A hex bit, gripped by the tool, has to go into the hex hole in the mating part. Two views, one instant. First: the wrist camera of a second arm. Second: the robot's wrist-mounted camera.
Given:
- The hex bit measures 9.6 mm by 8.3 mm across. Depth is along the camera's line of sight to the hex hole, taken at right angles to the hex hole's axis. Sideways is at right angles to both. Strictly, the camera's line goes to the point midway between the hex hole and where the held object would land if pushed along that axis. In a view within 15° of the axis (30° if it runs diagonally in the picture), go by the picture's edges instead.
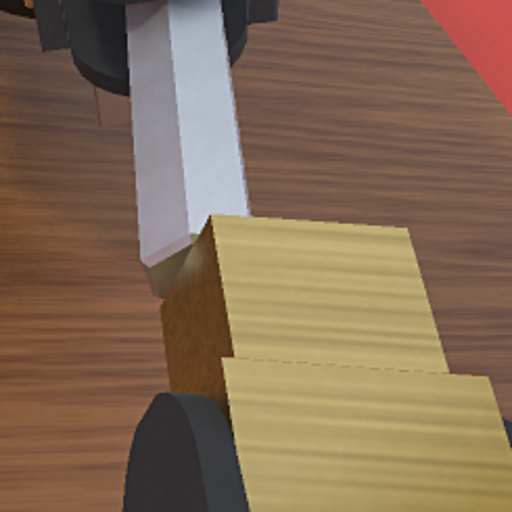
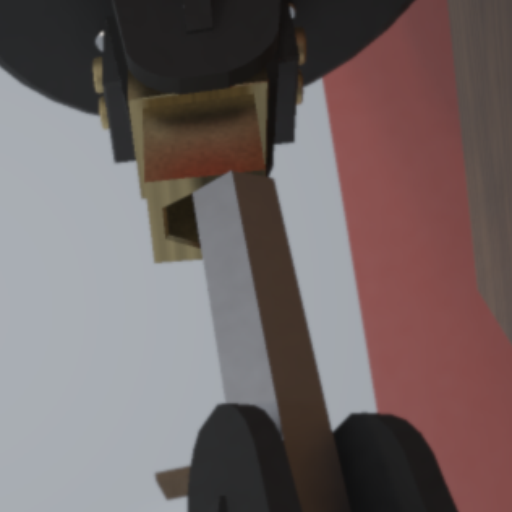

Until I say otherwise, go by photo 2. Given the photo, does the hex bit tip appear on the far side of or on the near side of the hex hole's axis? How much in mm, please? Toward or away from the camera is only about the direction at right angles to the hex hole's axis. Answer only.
Near side, 4 mm
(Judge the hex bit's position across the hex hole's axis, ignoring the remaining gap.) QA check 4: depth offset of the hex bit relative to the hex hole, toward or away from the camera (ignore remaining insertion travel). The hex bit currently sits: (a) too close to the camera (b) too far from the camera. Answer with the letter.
a
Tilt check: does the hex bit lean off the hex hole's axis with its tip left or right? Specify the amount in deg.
Left, 3°
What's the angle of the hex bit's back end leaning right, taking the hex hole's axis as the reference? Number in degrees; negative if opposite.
3
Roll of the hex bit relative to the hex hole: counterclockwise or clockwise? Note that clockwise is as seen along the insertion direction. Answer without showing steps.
Counterclockwise
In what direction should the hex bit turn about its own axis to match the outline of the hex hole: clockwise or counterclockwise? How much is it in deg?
Clockwise, 3°
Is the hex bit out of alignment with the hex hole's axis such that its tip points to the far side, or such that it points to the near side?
Near side
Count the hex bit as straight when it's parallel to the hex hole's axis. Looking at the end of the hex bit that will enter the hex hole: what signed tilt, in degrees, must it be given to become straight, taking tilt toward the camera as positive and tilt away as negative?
-4°
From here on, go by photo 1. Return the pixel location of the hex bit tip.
x=201, y=276
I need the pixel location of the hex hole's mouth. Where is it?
x=275, y=270
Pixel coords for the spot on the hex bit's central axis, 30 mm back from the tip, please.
x=175, y=27
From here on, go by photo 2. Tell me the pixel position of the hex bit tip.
x=233, y=195
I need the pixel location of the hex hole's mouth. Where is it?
x=205, y=219
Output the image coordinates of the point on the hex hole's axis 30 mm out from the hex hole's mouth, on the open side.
x=225, y=451
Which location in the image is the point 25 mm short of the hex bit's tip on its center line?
x=272, y=397
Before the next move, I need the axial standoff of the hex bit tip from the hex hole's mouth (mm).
1 mm
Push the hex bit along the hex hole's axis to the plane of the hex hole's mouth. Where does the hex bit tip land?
x=232, y=189
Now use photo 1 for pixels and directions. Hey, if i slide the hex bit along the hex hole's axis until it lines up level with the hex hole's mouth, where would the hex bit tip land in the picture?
x=203, y=287
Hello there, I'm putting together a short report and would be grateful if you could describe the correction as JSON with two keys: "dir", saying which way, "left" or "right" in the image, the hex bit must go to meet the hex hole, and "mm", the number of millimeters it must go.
{"dir": "right", "mm": 5}
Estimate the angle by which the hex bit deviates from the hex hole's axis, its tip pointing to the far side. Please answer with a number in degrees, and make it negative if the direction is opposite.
-5
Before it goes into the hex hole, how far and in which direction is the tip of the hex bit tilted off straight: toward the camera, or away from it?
5° toward the camera
